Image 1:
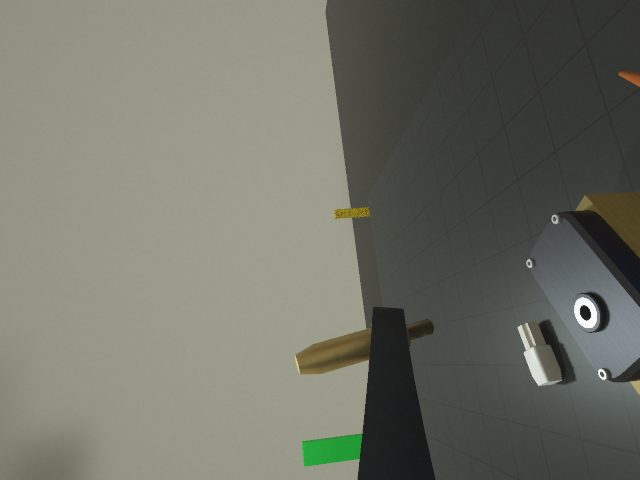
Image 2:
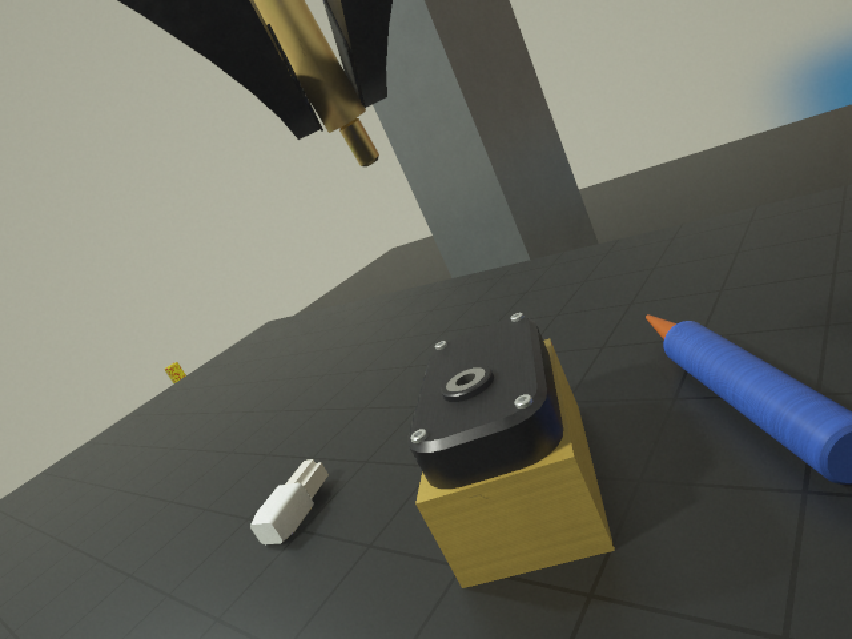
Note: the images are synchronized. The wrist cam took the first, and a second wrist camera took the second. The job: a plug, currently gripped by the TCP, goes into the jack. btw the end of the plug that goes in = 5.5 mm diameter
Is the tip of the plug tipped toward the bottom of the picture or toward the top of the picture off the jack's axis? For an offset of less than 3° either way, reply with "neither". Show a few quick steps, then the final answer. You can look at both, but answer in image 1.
Tip at (431,325)
50 mm back along its center line: (298,364)
If it were straight, that would be at (294,339)
The difference has a component of 24.8 px toward the bottom of the picture
At about 3.01 px/mm, that's 24.8 / 3.01 = 8.2 mm
Its tail end leans asin(8.2 / 50) = 9° that way, so its tip points toward the top of the picture
Answer: up
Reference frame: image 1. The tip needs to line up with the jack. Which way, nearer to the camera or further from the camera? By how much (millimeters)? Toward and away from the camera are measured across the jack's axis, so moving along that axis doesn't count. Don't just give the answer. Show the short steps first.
Image 1: tip at (431,325), jack at (585,312)
Image 2: tip at (371,163), jack at (465,379)
Let g be the gap along the axis, d the offset away from image 1's camera, and s the offset downward in image 1
s ≈ -0.9 mm
In image 1 it looks 48.2 mm out along the axis: 0.79 g + 0.62 d = 48.2
In image 2 it looks 2.1 mm across the axis (right is positive): -0.69 d - 0.72 s = 2.1
Solving: g = 62.7 mm, d = -2.1 mm
Answer: 2.1 mm further
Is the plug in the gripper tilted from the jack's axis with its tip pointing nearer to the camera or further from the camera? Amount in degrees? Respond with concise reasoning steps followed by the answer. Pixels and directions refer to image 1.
If it were straight, the plug would be seen about 69° from end-on
It's seen about 67° from end-on
Its tail end leans 69 - 67 = 2° nearer to the camera, so its tip points further from the camera
Answer: 2° further
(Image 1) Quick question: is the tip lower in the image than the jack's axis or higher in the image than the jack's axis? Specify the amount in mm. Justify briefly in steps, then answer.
Tip at (431,325), jack at (585,312)
Gap along the axis ≈ 62.9 mm
Pushed straight in, it lands at (588,309)
Its miss has a component of 2.5 px toward the top of the picture
Scale that way ≈ 2.7 px/mm
Offset = 2.5 / 2.7 = 0.9 mm
Answer: 0.9 mm higher
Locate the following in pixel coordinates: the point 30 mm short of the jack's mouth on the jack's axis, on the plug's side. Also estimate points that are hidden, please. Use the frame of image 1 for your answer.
(513,320)
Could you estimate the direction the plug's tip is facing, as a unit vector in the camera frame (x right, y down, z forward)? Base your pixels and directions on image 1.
[0.95, -0.22, 0.20]
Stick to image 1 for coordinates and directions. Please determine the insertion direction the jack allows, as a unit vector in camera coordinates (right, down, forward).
[0.99, -0.07, 0.13]
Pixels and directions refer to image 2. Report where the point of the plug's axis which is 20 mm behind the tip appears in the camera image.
(326,85)
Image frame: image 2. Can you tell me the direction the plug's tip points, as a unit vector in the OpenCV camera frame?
[0.48, 0.77, 0.42]
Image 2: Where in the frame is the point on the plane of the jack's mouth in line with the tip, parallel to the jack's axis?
(472,377)
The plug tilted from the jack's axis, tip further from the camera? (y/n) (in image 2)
yes
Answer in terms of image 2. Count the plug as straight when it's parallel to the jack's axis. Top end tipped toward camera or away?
toward
